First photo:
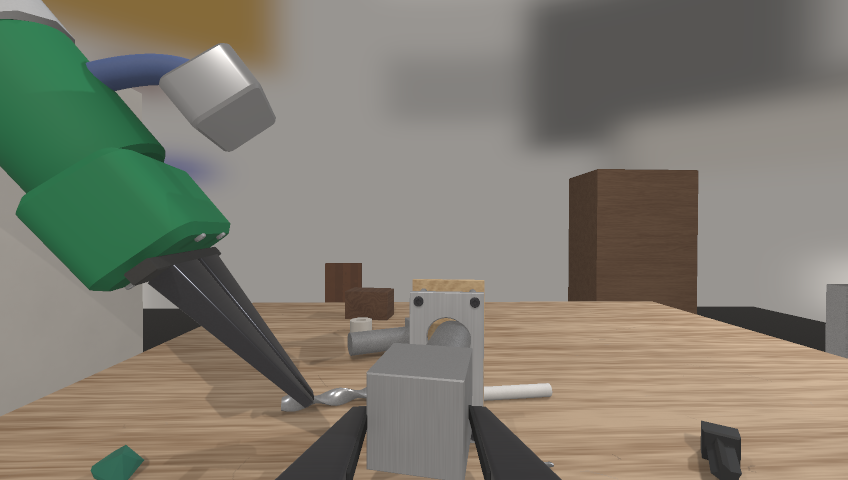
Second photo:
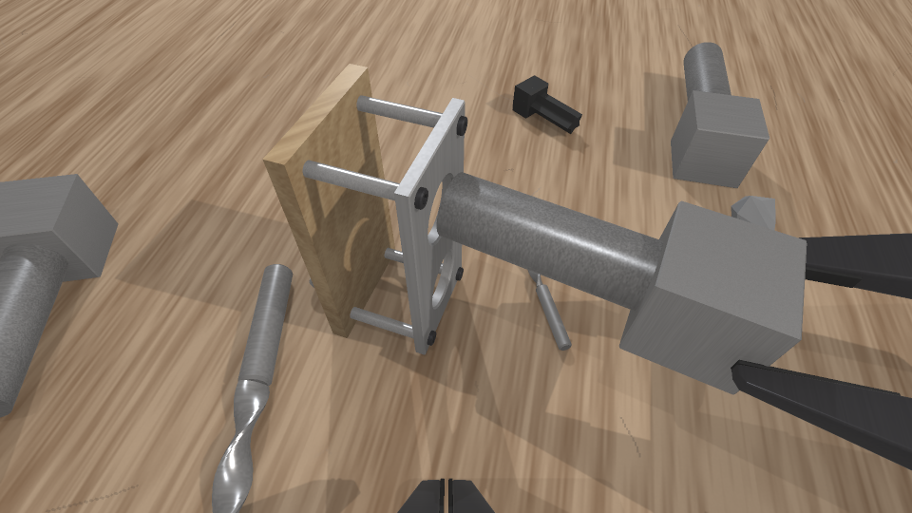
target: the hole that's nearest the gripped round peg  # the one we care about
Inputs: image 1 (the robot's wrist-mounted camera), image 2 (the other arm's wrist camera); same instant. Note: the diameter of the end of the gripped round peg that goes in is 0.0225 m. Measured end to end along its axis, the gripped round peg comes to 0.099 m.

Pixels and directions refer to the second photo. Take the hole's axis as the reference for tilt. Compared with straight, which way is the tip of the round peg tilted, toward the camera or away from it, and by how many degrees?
Away from the camera, 4°

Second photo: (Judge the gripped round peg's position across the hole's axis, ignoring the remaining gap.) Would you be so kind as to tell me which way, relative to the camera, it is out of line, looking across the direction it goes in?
Away from the camera

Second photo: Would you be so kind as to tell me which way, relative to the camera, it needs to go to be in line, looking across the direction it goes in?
Toward the camera

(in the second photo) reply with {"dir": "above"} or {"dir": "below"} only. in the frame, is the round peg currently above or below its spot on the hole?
{"dir": "above"}

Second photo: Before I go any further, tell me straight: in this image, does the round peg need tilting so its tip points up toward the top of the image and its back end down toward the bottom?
No

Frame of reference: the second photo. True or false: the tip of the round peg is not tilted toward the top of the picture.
False
